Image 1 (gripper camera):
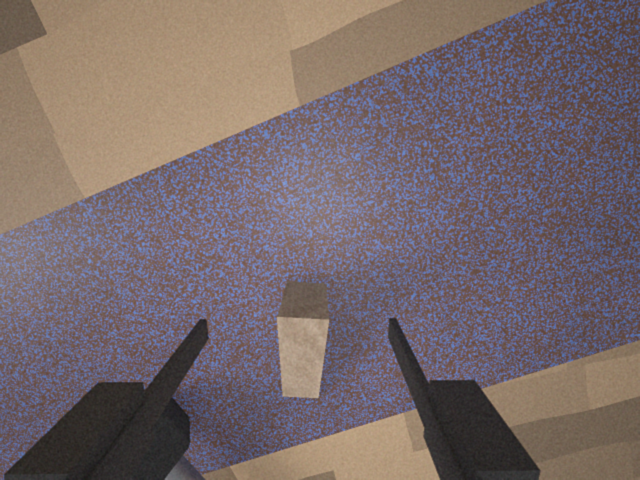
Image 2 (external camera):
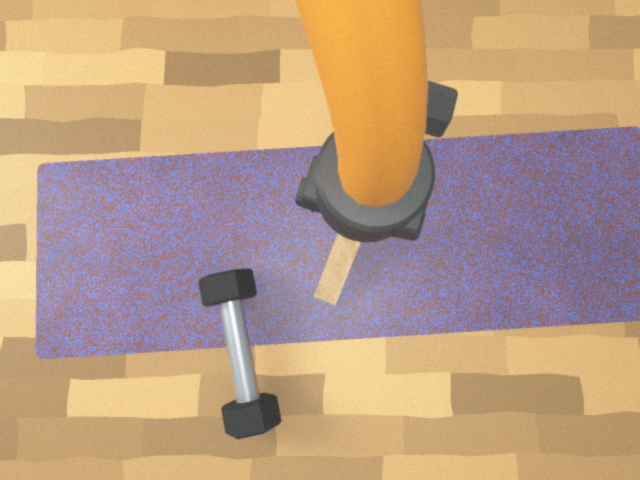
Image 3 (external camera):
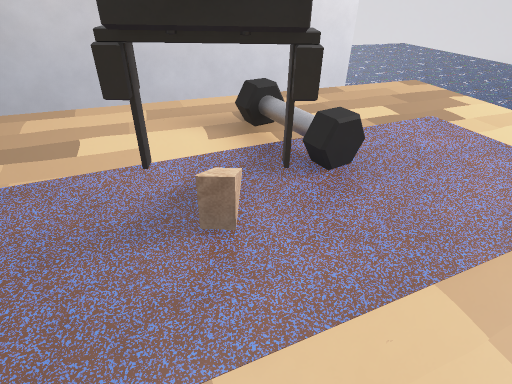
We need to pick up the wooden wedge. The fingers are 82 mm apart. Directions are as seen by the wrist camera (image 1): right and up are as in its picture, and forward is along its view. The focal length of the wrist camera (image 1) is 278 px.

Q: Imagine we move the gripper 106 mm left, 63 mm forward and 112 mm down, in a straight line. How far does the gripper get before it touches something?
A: About 117 mm

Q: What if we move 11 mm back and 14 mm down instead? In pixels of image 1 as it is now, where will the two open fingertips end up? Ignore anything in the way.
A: (197, 370) and (394, 369)

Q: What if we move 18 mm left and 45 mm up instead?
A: (168, 229) and (348, 228)

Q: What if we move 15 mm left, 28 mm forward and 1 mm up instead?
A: (201, 310) and (348, 309)

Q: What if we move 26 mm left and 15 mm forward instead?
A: (168, 319) and (330, 318)

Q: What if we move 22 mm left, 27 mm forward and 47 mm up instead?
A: (188, 227) and (336, 226)

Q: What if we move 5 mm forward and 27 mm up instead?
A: (212, 268) and (385, 267)
